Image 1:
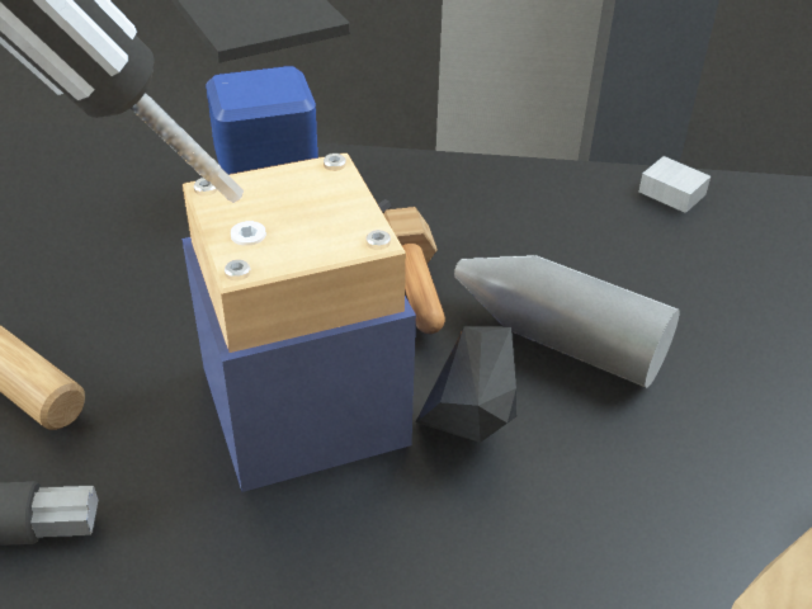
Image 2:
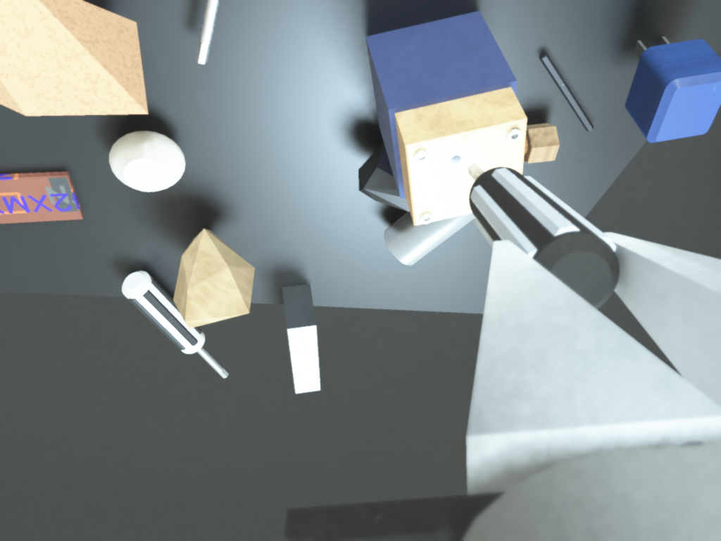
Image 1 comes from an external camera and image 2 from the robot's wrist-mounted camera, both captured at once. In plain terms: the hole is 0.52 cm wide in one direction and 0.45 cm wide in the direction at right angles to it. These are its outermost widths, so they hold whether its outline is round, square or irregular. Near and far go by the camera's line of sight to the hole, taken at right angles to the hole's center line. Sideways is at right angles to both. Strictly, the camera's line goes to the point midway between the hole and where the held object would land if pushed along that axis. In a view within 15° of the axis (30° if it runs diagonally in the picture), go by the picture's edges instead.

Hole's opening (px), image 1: (248, 231)
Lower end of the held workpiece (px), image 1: (236, 196)
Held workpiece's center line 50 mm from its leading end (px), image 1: (100, 64)
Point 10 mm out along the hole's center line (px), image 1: (244, 200)
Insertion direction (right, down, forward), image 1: [-0.02, 0.74, 0.67]
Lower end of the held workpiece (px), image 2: (473, 169)
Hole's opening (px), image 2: (455, 159)
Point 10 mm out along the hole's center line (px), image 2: (462, 176)
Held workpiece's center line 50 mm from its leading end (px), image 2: (503, 201)
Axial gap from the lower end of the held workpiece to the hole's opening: 8.3 mm
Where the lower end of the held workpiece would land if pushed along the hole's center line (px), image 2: (467, 155)
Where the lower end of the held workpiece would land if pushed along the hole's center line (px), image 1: (239, 222)
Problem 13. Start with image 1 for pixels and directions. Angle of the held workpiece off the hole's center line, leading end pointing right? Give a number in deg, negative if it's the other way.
+31
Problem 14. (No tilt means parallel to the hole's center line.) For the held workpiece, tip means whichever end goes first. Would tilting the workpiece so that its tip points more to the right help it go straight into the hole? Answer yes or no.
no
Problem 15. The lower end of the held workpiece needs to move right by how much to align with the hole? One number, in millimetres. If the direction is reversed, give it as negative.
+1.8
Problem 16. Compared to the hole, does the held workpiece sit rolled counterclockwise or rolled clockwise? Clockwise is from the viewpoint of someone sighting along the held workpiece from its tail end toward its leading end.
Clockwise
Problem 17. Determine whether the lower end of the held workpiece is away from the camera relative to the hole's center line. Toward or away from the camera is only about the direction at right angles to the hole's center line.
Yes
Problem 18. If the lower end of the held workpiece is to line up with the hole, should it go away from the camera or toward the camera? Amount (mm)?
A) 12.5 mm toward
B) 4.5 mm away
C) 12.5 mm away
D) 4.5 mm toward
D
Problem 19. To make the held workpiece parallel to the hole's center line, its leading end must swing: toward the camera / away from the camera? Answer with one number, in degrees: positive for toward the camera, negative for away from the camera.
+9
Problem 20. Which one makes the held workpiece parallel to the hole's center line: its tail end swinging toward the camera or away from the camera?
Away
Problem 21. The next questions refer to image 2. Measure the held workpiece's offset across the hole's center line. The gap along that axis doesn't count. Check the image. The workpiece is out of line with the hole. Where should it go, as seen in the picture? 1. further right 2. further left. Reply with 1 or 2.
2
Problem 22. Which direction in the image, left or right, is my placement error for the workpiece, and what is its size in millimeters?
Right, 4.8 mm
